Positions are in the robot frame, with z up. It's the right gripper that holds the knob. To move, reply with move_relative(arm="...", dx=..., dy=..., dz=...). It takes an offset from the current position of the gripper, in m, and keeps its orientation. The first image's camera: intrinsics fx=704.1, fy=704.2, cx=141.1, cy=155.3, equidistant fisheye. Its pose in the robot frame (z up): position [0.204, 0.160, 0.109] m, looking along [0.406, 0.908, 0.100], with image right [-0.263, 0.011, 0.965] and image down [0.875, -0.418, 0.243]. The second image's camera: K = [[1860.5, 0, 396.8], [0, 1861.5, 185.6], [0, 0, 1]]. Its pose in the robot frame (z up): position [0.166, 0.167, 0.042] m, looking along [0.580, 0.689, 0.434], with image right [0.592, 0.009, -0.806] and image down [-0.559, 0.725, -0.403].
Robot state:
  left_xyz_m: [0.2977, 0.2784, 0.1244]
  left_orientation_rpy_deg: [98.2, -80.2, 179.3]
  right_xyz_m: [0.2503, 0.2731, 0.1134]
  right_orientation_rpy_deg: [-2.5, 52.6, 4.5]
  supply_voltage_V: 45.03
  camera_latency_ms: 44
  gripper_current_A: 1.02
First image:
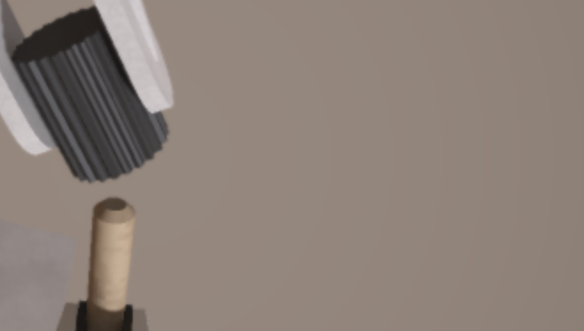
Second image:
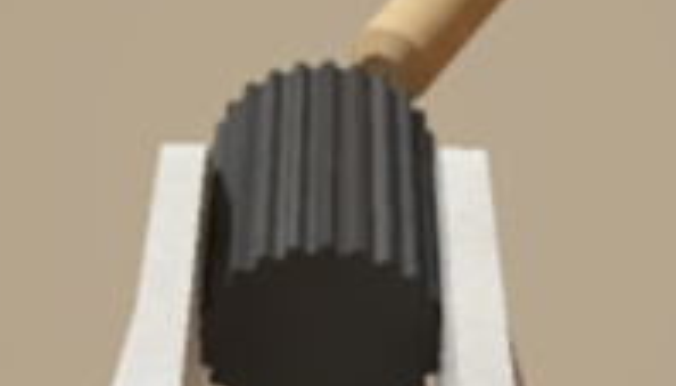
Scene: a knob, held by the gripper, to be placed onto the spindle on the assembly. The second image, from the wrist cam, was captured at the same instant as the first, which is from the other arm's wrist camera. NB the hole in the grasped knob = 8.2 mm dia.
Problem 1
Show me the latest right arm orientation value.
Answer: [-2.5, 52.6, 4.5]
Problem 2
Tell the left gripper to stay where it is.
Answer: move_relative(arm="left", dx=0.0000, dy=0.0000, dz=0.0000)
